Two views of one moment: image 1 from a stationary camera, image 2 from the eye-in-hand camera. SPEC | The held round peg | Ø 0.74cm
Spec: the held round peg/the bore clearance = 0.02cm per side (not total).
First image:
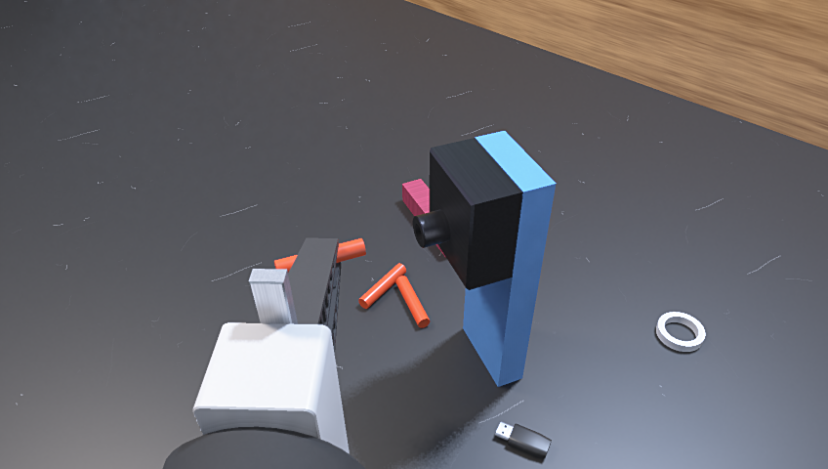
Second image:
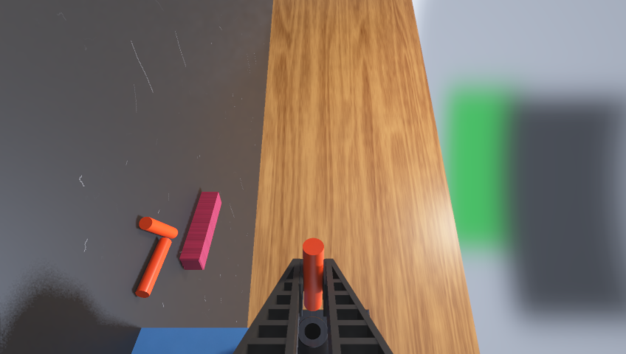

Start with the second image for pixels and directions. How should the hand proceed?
It's lined up and straight, so slide it straight in.
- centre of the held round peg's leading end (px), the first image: (363, 246)
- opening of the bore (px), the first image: (418, 232)
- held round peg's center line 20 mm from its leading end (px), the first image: (317, 258)
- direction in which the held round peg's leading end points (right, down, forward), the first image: [0.93, -0.24, 0.28]
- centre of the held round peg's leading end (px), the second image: (312, 302)
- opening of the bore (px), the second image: (312, 331)
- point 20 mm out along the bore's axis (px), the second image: (312, 309)
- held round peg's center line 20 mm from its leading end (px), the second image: (313, 275)
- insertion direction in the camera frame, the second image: [0.00, 0.76, 0.65]
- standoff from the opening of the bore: 25.3 mm
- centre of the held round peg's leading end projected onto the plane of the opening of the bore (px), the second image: (312, 331)
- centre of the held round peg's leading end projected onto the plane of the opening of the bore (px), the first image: (418, 232)
